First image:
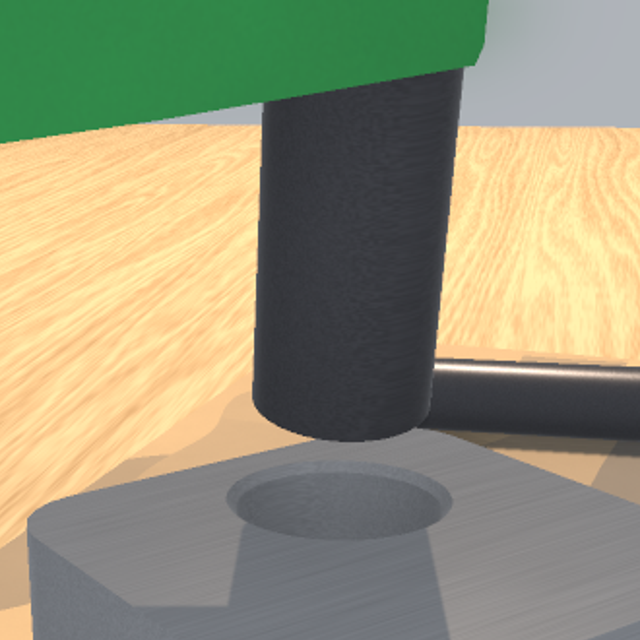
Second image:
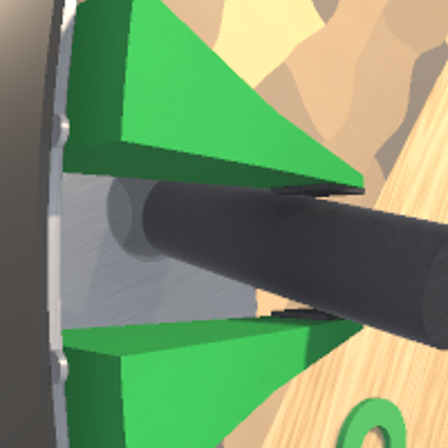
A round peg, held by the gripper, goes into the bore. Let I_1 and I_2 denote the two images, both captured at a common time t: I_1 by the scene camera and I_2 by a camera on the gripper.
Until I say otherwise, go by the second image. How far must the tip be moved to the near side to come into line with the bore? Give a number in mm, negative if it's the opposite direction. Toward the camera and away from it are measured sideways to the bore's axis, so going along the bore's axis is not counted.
-1.0

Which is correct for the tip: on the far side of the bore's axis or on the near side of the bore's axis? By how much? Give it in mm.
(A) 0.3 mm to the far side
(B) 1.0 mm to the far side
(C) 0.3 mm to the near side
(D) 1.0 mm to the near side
D
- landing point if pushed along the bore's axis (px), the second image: x=149, y=216
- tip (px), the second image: x=178, y=214

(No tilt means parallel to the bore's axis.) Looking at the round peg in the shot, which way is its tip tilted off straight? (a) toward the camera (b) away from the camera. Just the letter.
b

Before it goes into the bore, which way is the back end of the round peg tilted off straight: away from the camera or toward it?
The back end is tilted 2° toward the camera.
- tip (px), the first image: x=340, y=398
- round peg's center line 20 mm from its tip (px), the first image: x=349, y=266

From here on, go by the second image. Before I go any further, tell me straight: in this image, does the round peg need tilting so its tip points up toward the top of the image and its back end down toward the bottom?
No
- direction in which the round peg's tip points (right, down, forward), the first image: [-0.02, 0.89, 0.46]

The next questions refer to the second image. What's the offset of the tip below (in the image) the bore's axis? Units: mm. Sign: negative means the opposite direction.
2.4

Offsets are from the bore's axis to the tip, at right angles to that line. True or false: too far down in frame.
True
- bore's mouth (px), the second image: x=151, y=208
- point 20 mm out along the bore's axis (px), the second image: x=188, y=205
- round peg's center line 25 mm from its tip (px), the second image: x=230, y=228
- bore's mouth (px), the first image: x=338, y=497
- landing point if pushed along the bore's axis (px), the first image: x=339, y=503

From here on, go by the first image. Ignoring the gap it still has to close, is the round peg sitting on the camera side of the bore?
Yes
